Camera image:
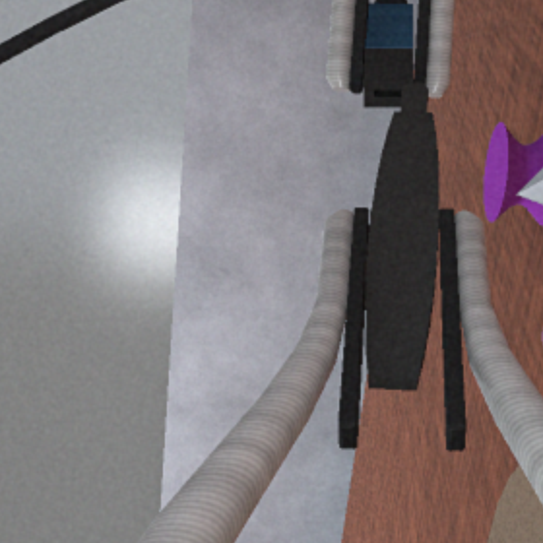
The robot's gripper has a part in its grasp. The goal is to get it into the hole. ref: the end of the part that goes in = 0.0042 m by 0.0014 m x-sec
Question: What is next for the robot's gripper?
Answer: Swing the part's back end 3° to the right and 2° nearer to the camera, pivoting on its tip. Move the part 0.0045 m to the left and 0.0024 m further from the camera. Then push it straight in.

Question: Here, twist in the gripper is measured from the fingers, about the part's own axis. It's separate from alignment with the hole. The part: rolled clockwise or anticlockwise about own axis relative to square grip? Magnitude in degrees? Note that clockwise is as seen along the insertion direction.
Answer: 0°

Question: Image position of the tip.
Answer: (415, 83)

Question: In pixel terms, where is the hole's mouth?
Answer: (388, 94)

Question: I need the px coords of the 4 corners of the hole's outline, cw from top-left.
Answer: (374, 90), (401, 90), (401, 98), (374, 98)

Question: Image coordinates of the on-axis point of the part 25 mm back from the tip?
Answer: (407, 191)

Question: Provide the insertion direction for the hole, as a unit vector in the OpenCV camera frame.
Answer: [0.04, -0.66, 0.75]

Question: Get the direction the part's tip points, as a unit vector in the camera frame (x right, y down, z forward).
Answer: [0.08, -0.68, 0.73]

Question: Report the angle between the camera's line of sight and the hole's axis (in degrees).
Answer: 37°

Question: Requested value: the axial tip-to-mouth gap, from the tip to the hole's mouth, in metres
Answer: 0.0002 m

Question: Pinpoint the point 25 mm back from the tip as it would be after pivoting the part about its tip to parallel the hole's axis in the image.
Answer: (416, 187)

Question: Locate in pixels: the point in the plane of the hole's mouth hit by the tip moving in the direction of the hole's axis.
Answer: (415, 83)
